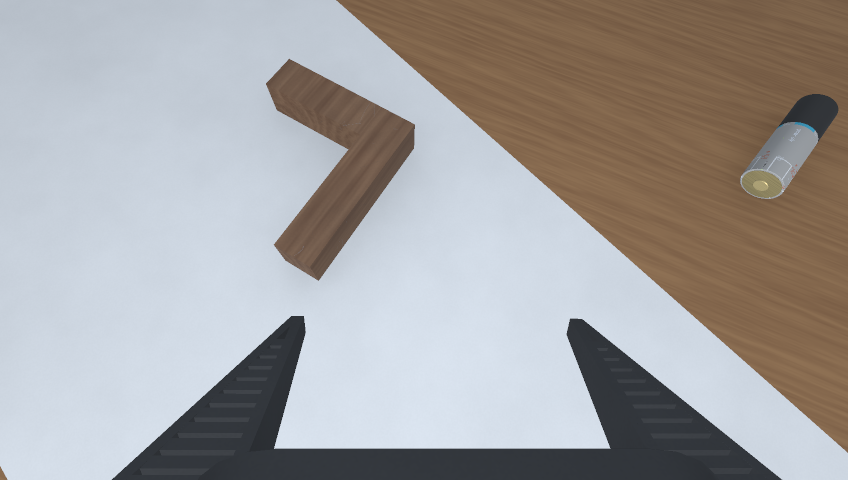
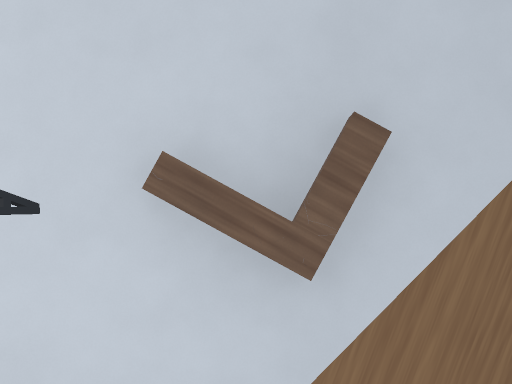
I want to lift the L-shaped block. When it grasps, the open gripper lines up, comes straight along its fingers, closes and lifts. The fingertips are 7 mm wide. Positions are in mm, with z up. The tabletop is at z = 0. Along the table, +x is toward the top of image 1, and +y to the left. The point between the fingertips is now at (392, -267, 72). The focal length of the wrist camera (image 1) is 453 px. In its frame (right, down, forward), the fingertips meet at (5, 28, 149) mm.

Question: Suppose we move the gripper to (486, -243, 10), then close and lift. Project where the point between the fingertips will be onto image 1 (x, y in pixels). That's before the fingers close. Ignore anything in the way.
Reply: (383, 170)

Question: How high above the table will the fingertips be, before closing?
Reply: 10 mm

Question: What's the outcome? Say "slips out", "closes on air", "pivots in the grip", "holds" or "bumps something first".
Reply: holds

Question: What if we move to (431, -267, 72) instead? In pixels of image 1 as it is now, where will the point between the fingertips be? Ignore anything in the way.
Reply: (436, 217)

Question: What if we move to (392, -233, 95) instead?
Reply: (323, 308)

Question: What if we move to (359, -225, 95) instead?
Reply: (279, 434)

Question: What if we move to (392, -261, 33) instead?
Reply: (417, 344)

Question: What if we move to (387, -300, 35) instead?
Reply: (512, 356)

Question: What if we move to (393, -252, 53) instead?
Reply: (393, 330)
